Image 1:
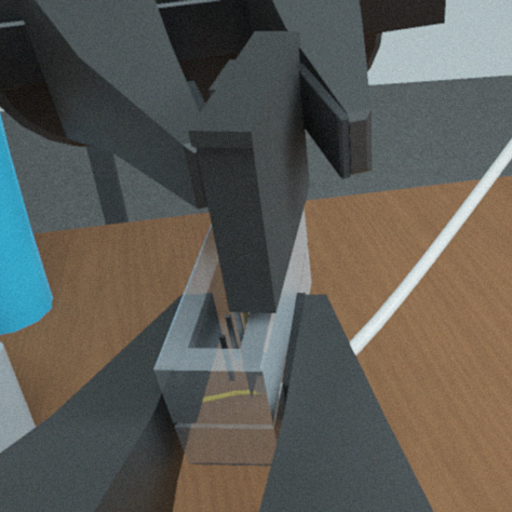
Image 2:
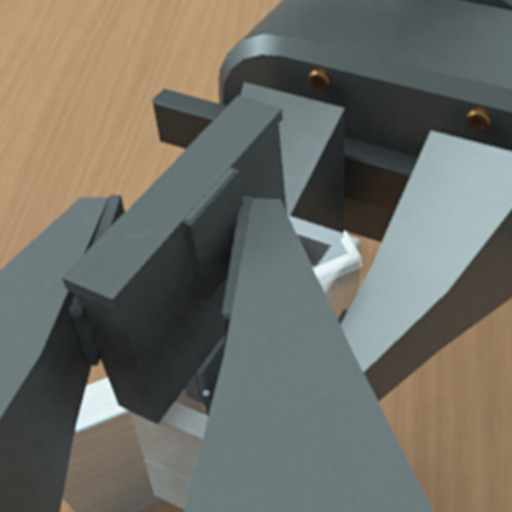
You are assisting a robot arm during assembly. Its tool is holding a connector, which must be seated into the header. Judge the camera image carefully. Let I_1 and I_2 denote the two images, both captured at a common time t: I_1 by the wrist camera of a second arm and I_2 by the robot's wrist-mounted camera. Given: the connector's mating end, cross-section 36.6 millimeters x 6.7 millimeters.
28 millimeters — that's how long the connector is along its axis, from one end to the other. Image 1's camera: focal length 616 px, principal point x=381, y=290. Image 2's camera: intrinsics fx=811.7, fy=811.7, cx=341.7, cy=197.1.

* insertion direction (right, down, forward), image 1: [0.00, 0.75, 0.66]
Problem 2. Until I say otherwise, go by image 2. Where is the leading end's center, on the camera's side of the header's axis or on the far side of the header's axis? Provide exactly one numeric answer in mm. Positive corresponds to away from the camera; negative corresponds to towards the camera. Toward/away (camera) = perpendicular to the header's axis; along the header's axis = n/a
-0.6
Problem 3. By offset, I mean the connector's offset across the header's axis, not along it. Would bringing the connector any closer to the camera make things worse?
Yes
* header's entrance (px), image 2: x=257, y=314
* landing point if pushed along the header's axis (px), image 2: x=212, y=324
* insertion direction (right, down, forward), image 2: [0.00, 0.75, 0.66]
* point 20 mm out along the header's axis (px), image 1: x=218, y=151
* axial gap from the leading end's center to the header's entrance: 1.1 mm
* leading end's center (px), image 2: x=211, y=319
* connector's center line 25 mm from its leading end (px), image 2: x=186, y=200
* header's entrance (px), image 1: x=240, y=263
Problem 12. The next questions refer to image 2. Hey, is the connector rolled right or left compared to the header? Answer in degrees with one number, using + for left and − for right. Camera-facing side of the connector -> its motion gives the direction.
1
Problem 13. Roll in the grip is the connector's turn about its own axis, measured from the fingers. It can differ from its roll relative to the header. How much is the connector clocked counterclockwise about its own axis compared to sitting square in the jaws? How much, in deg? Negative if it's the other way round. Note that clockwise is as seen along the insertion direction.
-26
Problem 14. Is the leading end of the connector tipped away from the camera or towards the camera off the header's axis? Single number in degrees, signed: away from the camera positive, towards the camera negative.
2
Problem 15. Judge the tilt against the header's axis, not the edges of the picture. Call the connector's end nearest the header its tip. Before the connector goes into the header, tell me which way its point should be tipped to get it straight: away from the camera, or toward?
Toward
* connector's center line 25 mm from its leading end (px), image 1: x=256, y=93
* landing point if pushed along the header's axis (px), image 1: x=276, y=246
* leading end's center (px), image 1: x=275, y=241
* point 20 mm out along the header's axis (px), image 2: x=247, y=218
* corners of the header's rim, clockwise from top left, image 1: x=239, y=199, x=279, y=200, x=240, y=348, x=187, y=348
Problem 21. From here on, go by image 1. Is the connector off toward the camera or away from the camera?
away from the camera
